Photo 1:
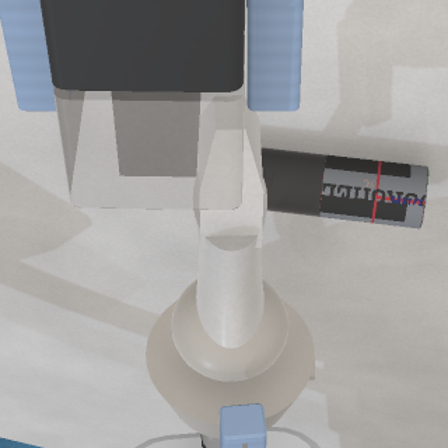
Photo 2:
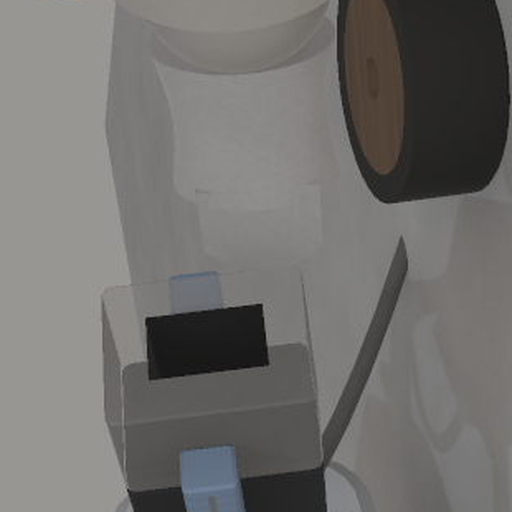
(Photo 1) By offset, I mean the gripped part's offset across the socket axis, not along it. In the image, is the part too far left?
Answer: No
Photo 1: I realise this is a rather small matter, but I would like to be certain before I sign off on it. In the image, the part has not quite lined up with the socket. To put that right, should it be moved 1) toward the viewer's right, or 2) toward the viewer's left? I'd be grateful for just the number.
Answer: 2
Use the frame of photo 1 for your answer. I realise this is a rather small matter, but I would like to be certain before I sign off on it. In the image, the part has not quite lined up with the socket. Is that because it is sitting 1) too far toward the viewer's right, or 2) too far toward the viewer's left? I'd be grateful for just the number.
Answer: 1
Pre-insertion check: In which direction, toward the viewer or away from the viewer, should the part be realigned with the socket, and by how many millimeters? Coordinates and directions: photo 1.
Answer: Toward the viewer, 9.3 mm
